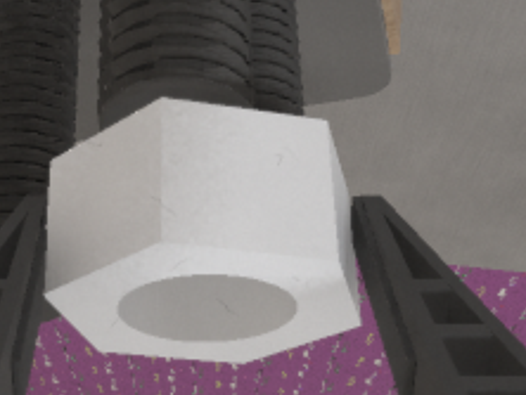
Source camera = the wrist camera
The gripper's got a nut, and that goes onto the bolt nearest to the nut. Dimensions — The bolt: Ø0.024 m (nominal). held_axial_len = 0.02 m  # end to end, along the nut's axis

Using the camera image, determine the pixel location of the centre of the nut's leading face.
(204, 177)
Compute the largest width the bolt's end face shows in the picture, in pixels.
147 px
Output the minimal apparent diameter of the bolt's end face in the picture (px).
77 px
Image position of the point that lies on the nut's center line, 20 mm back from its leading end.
(207, 308)
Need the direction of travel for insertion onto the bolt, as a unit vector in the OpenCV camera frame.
[-0.01, -0.87, 0.49]
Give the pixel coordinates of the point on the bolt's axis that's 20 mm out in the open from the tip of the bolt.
(178, 251)
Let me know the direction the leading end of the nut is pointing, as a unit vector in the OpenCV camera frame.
[0.00, -0.87, 0.49]
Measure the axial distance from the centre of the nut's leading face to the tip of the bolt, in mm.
8.6 mm
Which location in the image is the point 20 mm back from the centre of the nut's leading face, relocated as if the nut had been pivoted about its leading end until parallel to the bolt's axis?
(208, 307)
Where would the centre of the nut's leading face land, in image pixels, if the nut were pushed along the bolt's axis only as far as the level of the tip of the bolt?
(203, 126)
